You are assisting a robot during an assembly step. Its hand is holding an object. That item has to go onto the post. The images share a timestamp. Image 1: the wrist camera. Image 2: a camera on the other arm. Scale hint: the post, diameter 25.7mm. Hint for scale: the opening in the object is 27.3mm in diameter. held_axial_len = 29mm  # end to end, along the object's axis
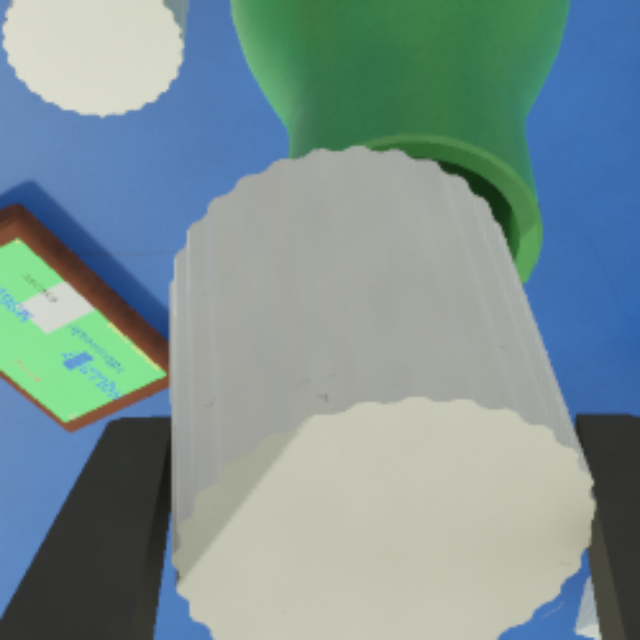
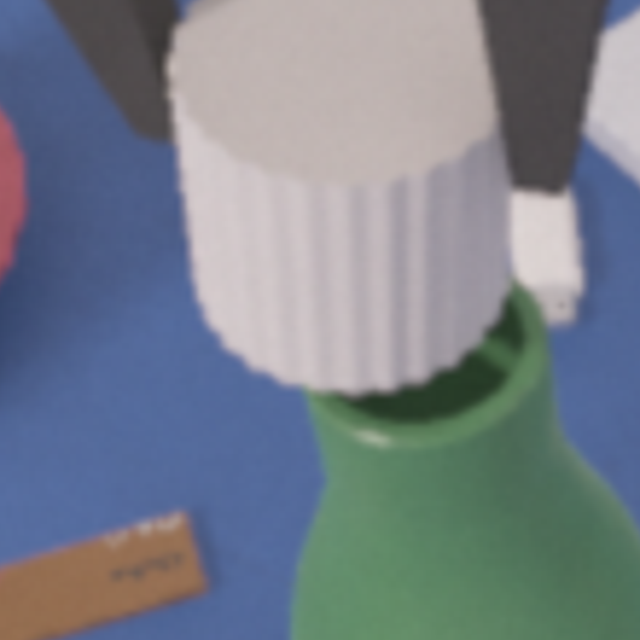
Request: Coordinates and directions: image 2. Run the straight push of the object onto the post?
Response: No. Tilt the object's tail end 7 degrees to the left and 3 degrees further from the camera, pivoting on its leading end. Move the object 0.52 cm to the right and 0.46 cm nearer to the camera. Then push it straight on.
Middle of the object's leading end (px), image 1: [341, 285]
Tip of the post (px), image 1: [412, 244]
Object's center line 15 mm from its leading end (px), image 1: [363, 406]
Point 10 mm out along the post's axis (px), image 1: [415, 315]
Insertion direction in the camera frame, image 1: [0.00, -0.57, 0.82]
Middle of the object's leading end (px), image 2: [353, 268]
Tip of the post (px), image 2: [422, 342]
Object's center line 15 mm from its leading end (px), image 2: [349, 164]
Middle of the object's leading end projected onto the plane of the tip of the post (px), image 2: [364, 319]
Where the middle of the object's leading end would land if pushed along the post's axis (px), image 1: [342, 231]
